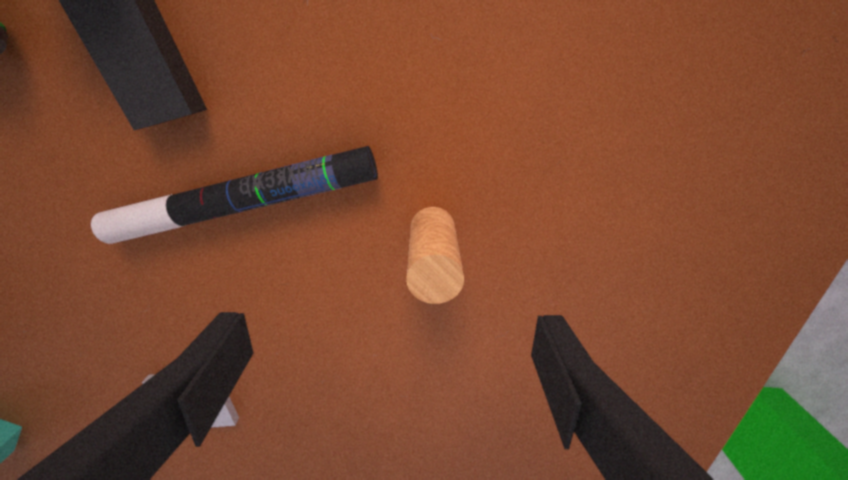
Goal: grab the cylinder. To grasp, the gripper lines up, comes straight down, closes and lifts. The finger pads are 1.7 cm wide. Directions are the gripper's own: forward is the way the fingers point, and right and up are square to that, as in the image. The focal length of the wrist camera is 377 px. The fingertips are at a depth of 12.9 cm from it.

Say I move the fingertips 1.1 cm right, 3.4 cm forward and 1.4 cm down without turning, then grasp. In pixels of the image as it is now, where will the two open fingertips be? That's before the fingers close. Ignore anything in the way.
(313, 307) and (533, 308)

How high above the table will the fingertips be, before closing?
4.6 cm

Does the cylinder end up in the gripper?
No
